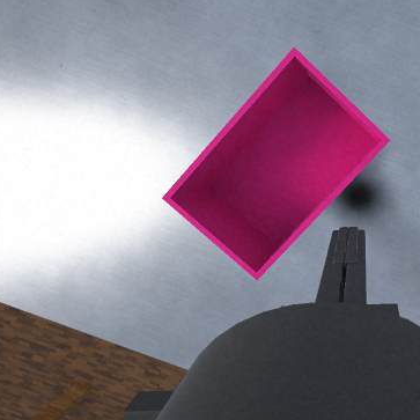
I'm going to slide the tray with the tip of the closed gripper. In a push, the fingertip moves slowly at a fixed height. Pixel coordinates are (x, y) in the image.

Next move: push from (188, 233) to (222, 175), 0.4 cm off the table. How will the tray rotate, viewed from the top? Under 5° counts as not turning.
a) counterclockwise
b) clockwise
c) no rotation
b
